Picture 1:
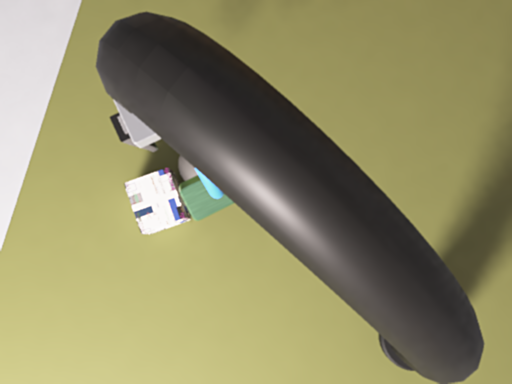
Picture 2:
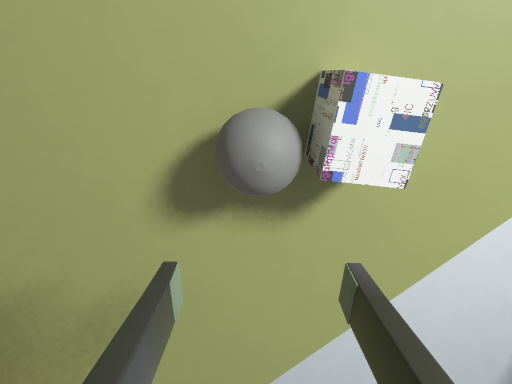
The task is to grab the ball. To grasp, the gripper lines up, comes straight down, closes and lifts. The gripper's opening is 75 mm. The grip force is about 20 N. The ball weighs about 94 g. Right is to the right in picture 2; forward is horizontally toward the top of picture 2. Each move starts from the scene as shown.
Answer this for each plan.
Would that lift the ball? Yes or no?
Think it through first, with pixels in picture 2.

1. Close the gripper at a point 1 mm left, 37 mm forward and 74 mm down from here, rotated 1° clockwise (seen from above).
Open fingertips: [199, 157] and [312, 161]
Their height above the table: 63 mm
Way in: clear.
The fingers overlap it by 3 mm from their tips.
They meet a corner or a slope.
That's too steep for friction to hold.
Answer: No

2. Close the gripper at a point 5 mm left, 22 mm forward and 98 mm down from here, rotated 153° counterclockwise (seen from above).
Open fingertips: [205, 146] and [292, 189]
Their height above the table: 39 mm
Way in: clear.
The fingers overlap it by 28 mm from their tips.
Width at the pads: 64 mm
Once gripped, the pads press on it about 10° from head-on.
Weight: about 94 g
Center of mass: [258, 152], 13 mm horizontally from the middle of where it's gripped
The pads can hold that.
Answer: Yes
